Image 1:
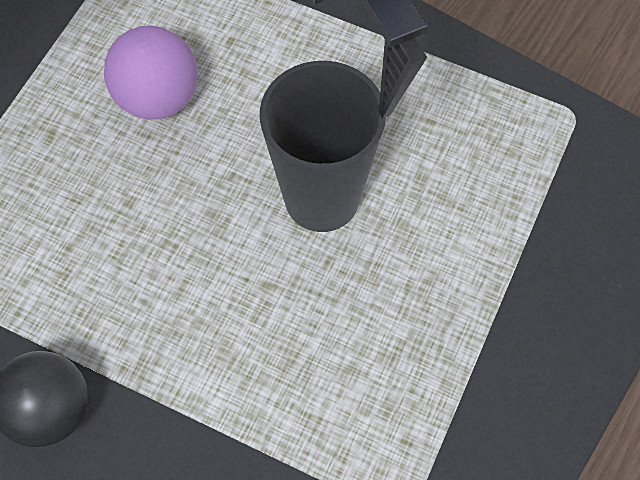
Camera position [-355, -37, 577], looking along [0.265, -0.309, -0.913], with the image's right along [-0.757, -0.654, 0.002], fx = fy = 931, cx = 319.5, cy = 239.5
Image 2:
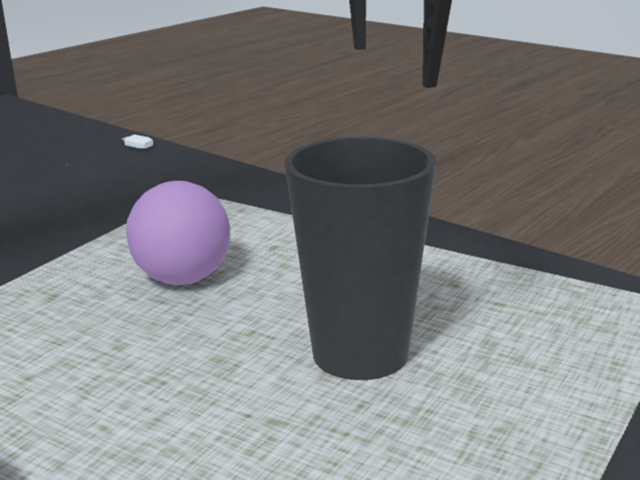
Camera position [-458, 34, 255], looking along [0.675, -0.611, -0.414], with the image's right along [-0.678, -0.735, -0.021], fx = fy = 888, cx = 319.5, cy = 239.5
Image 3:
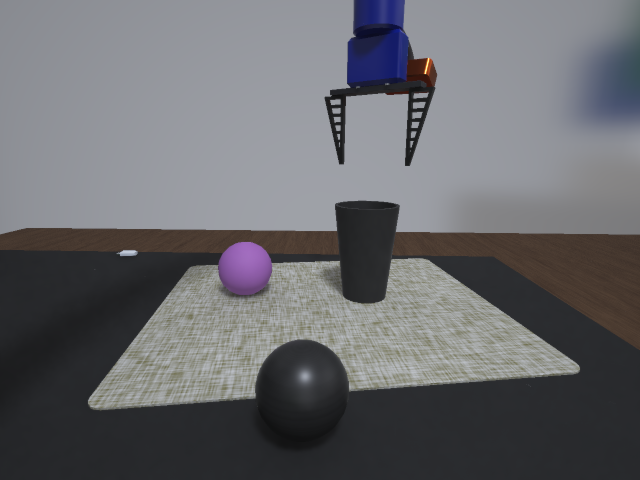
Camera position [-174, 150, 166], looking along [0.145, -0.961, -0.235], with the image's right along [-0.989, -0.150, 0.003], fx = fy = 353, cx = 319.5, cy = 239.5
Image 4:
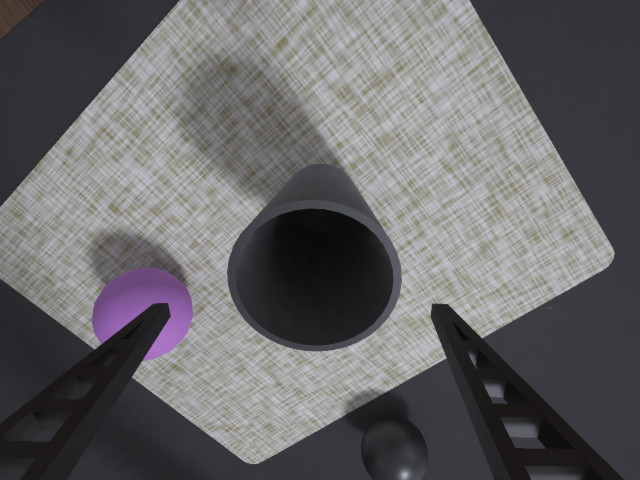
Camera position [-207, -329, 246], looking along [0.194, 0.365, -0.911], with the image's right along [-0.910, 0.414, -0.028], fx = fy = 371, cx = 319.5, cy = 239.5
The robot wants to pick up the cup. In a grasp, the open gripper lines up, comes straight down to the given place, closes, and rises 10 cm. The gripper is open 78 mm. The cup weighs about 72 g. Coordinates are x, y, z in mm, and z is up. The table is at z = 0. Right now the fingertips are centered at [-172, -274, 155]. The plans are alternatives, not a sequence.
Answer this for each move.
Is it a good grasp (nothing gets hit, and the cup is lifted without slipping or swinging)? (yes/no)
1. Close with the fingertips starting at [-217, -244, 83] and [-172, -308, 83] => no
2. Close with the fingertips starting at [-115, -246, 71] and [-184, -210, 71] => no
